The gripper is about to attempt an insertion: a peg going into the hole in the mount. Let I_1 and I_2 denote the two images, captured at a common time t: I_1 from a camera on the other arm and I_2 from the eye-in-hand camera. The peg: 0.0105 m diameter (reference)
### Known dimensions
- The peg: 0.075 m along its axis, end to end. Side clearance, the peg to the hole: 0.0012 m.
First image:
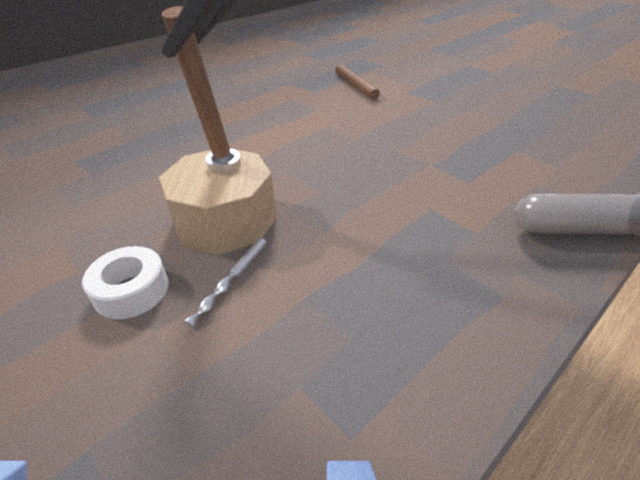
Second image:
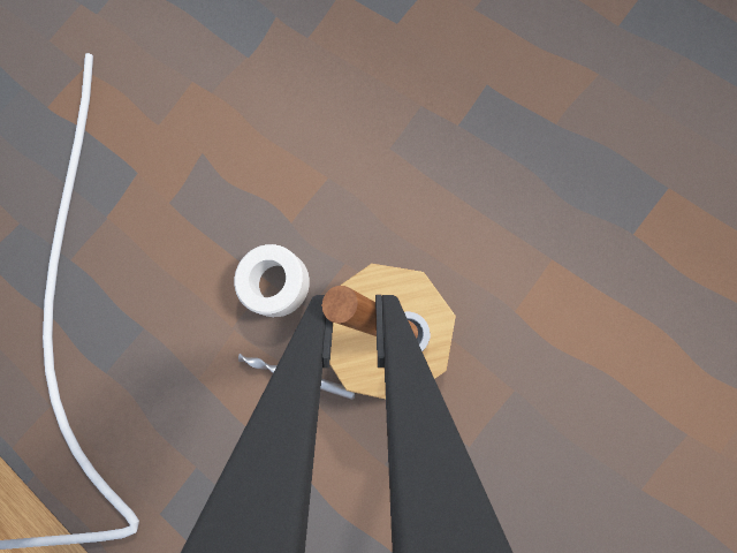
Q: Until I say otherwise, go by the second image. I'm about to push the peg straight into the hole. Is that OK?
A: No. Swing the peg's back end 11° right, pivoting on its bottom. Then slide it straight in.
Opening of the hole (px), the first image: (222, 156)
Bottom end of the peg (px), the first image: (221, 152)
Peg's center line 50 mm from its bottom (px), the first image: (193, 67)
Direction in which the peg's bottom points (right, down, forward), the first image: [0.08, 0.62, 0.78]
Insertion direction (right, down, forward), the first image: [0.02, 0.75, 0.66]
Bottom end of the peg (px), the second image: (405, 333)
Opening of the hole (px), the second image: (407, 333)
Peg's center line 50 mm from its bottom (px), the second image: (367, 316)
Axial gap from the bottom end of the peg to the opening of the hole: 0.0032 m
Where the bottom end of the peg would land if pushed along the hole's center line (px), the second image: (406, 333)
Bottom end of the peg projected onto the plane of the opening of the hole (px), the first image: (222, 157)
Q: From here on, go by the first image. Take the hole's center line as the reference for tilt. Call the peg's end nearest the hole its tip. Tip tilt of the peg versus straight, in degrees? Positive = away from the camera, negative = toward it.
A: +9°
